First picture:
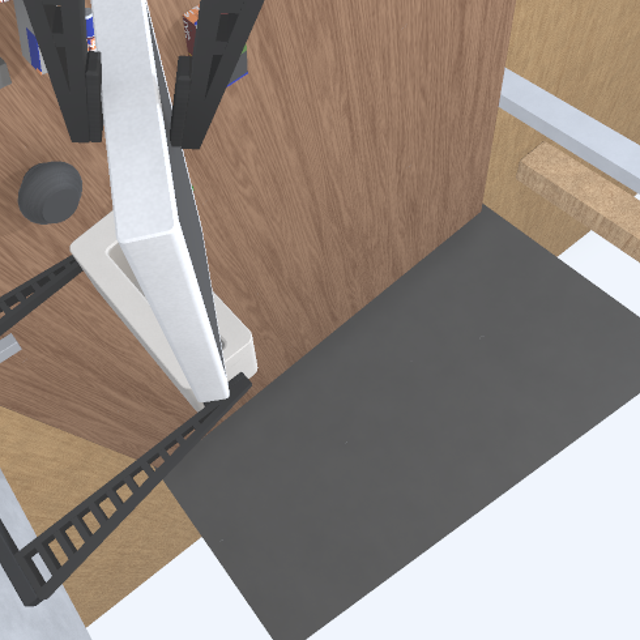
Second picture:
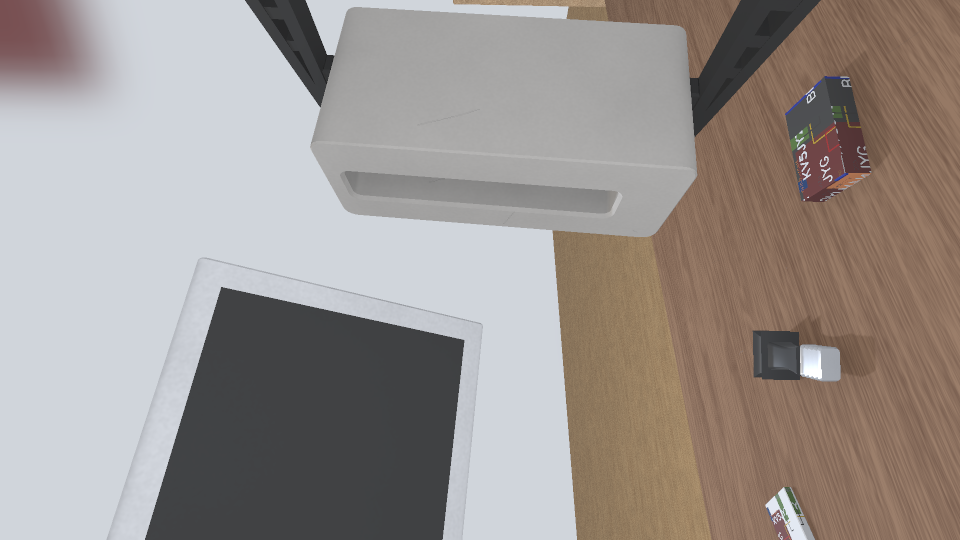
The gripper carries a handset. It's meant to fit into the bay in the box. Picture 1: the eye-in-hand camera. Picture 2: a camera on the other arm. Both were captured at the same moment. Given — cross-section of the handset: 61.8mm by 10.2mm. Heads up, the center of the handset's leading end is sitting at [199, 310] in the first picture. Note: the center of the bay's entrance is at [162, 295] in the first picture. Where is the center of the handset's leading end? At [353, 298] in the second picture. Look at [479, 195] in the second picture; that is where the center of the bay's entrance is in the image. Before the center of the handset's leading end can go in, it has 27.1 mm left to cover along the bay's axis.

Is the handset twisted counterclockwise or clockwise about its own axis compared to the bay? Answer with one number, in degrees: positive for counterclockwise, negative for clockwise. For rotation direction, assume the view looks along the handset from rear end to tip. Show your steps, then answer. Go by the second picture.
Across its tip, its midline runs from [201, 263] to [473, 326]
Matched to the bay, that would run from [220, 287] to [490, 311]
So it's rolled about 30° clockwise
Final answer: -30
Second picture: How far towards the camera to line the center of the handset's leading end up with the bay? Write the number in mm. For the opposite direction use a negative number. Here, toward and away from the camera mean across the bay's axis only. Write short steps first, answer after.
The second picture: tip at [353, 298], bay at [479, 195]
The first picture: tip at [199, 310], bay at [162, 295]
Let g be the gap along the axis, d the offset away from the second picture's camera, and s the offset to the right in the second picture
s ≈ -24.5 mm
In the second picture it looks 25.6 mm out along the axis: 0.86 g + 0.5 d + 0.06 s = 25.6
In the first picture it looks 8.8 mm across the axis (right is positive): 1.0 d - 0.06 s = 8.8
Solving: g = 27.2 mm, d = 7.3 mm
Final answer: 7.3
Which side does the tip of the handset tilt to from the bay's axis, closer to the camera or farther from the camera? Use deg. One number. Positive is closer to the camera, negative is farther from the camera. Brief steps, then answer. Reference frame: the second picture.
Tip at [353, 298]
30 mm back along its center line: [325, 441]
If it were straight, that would be at [325, 441]
The difference has a component of 0.2 px farther from the camera
At about 0.58 px/mm, that's 0.2 / 0.58 = 0.3 mm
Its rear end leans asin(0.3 / 30) = 1° that way, so its tip points closer to the camera
Final answer: 1
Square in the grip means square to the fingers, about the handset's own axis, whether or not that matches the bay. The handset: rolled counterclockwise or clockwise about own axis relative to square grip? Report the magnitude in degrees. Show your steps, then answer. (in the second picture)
Across its tip, its midline runs from [201, 263] to [473, 326]
Square in the fingers, that would run from [204, 255] to [462, 330]
So it's rolled about 10° counterclockwise
Final answer: Counterclockwise, 10°
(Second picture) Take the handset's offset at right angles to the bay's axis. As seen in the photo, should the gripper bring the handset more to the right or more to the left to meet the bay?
It should bring it more to the right.
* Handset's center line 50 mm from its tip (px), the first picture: [175, 235]
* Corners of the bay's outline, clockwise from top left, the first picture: [105, 251], [127, 234], [226, 344], [202, 364]
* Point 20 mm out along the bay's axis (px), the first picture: [152, 273]
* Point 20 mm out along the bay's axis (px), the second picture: [470, 274]
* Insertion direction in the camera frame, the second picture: [0.10, -0.92, 0.37]
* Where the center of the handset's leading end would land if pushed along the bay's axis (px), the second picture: [375, 192]
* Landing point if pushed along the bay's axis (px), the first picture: [209, 338]
